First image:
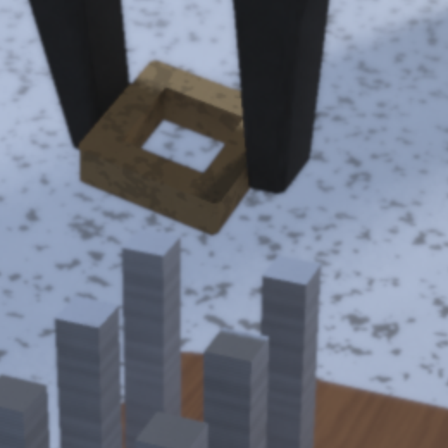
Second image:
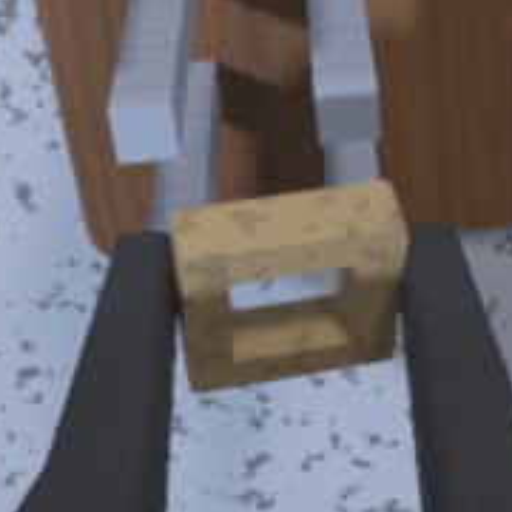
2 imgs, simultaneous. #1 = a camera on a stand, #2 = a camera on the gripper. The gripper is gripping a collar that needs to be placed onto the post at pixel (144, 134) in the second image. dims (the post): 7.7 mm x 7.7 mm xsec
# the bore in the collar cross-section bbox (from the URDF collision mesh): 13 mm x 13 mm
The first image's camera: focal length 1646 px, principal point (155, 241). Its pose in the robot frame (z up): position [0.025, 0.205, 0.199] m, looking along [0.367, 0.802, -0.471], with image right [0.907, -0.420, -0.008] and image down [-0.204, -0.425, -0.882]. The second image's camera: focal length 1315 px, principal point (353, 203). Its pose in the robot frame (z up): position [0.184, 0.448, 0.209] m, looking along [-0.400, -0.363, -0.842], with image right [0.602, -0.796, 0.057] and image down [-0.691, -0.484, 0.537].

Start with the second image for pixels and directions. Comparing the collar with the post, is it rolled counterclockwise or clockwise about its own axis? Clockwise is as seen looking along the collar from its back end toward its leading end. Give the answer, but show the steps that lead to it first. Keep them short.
Across its leading end, its midline runs from (175, 281) to (384, 248)
Matched to the post, that would run from (176, 287) to (384, 242)
So it's rolled about 5° clockwise
So: clockwise
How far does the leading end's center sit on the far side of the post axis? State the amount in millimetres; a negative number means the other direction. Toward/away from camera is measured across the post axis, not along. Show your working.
The second image: leading end at (281, 264), post at (144, 134)
The first image: leading end at (181, 162), post at (87, 311)
Let g be the gap along the axis, d the offset away from the second image's camera, and s the offset to the right in the second image
s ≈ 16.5 mm
In the second image it looks 11.3 mm out along the axis: 0.5 g + 0.86 d - 0.09 s = 11.3
In the first image it looks 21.3 mm out along the axis: 0.86 g - 0.4 d - 0.31 s = 21.3
Solving: g = 29.6 mm, d = -2.4 mm
So: -2.4
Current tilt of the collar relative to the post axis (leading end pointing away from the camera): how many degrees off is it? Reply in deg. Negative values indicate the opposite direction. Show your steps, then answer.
Leading end at (281, 264)
10 mm back along its center line: (301, 340)
If it were straight, that would be at (282, 322)
The difference has a component of 19.6 px away from the camera
At about 7.94 px/mm, that's 19.6 / 7.94 = 2.5 mm
Its back end leans asin(2.5 / 10) = 14° that way, so its leading end points towards the camera
So: -14
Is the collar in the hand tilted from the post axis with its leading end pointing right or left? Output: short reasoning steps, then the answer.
Leading end at (281, 264)
10 mm back along its center line: (301, 340)
If it were straight, that would be at (282, 322)
The difference has a component of 21.2 px right
At about 9.98 px/mm, that's 21.2 / 9.98 = 2.1 mm
Its back end leans asin(2.1 / 10) = 12° that way, so its leading end points left
So: left
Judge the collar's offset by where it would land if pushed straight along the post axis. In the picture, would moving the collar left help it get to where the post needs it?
Yes
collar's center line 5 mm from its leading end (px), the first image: (183, 137)
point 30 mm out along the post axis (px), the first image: (81, 138)
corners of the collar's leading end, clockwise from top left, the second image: (169, 209), (391, 176), (378, 312), (180, 345)
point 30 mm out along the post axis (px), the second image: (122, 275)
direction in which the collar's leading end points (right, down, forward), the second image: [-0.24, -0.73, 0.64]
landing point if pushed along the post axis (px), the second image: (278, 127)
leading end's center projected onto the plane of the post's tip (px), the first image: (181, 335)
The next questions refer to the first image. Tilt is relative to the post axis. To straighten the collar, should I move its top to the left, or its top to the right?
Top to the left
